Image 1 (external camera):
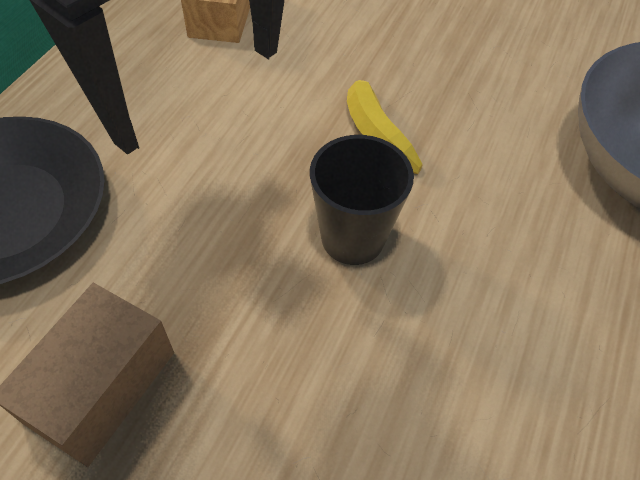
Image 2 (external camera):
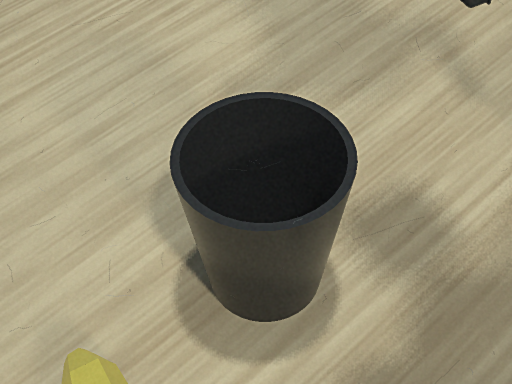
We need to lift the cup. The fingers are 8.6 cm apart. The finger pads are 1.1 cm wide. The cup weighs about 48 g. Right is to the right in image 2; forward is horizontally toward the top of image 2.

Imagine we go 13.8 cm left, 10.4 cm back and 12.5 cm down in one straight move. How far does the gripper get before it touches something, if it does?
All the way
